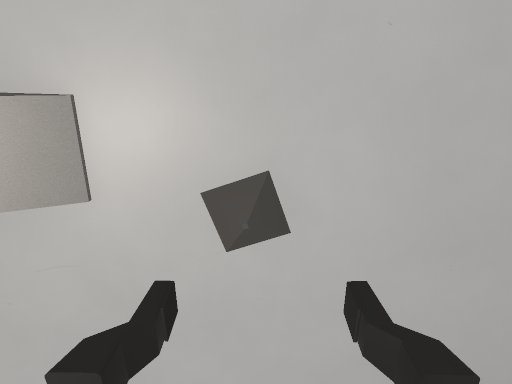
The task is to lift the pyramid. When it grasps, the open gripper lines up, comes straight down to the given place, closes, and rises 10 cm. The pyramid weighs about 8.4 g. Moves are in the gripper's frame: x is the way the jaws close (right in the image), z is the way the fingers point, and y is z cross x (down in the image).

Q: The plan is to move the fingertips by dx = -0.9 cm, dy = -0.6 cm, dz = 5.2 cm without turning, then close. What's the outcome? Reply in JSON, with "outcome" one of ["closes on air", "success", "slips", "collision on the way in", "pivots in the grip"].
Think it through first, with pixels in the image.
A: Open fingertips: (182, 222) and (305, 222)
Their height above the table: 1.3 cm
Way in: clear.
The fingers overlap it by 0.3 cm from their tips.
They meet a corner or a slope.
That's too steep for friction to hold.
Answer: {"outcome": "slips"}

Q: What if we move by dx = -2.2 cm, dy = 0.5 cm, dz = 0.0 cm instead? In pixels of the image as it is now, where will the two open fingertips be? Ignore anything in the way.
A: (122, 307) and (287, 307)

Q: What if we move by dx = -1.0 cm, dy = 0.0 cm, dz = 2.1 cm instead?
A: (166, 264) and (311, 265)

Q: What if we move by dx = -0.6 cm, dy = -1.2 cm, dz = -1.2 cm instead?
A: (145, 290) and (337, 290)

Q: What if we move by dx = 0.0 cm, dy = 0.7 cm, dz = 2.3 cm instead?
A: (189, 275) and (331, 275)

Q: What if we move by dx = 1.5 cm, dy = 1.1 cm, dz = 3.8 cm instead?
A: (226, 264) and (355, 264)

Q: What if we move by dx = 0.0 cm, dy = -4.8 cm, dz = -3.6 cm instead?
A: (119, 230) and (402, 230)

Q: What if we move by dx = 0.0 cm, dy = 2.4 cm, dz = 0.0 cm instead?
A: (181, 343) and (339, 343)

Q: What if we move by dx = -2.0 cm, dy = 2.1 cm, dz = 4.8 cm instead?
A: (164, 268) and (283, 269)
